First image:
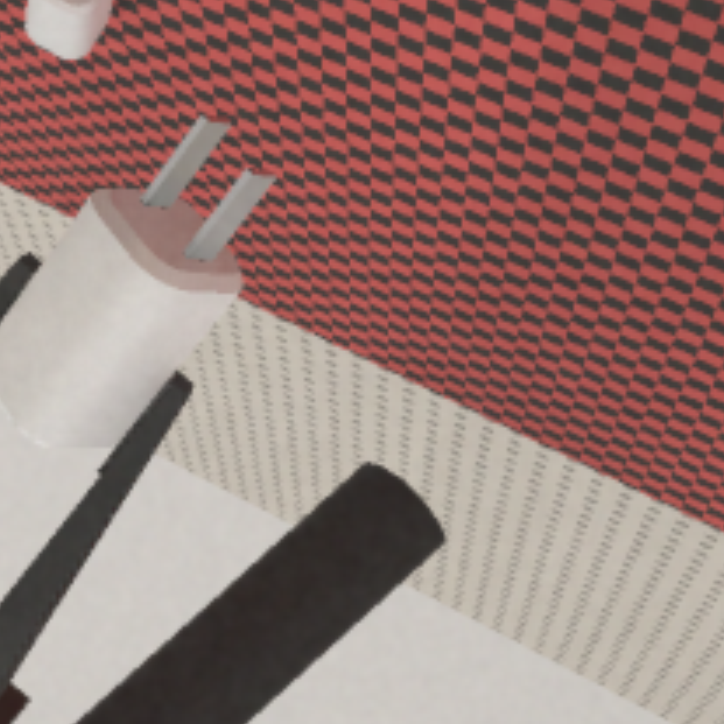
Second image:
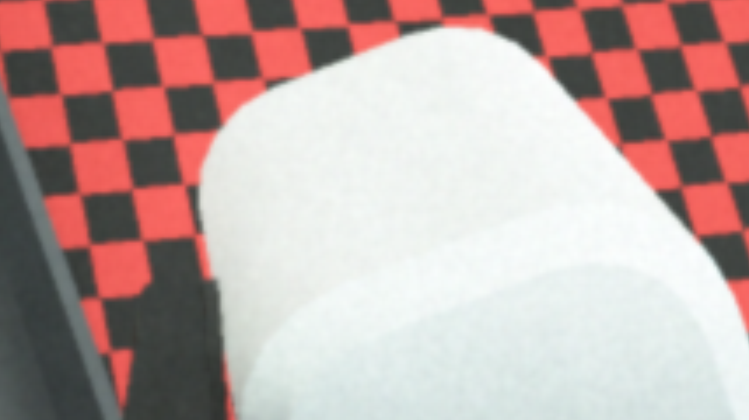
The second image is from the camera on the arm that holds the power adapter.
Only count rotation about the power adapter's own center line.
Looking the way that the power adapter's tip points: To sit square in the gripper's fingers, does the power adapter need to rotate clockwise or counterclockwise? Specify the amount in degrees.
clockwise, 28°
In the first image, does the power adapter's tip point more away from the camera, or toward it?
toward
